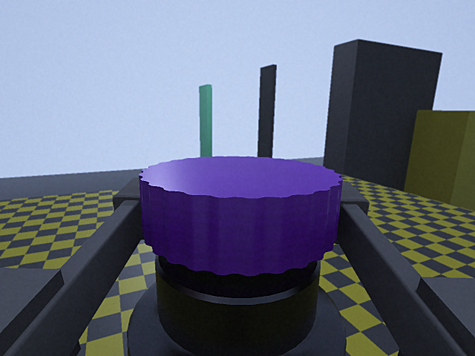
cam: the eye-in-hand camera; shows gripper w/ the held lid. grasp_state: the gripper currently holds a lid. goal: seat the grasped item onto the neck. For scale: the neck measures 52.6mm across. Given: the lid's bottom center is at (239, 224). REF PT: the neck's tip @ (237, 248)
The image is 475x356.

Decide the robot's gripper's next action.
It's lined up and straight, so guide it straight on.
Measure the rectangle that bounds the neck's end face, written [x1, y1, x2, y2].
[158, 219, 317, 298]
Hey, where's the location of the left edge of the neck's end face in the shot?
(161, 246)
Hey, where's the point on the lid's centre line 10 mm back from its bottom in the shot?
(239, 194)
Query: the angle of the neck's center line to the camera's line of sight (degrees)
62
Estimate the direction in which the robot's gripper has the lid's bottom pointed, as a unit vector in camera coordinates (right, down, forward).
[-0.02, 0.97, 0.23]
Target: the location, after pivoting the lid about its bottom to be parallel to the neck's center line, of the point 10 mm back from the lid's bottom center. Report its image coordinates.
(239, 194)
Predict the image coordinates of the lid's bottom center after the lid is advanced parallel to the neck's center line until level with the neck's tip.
(238, 248)
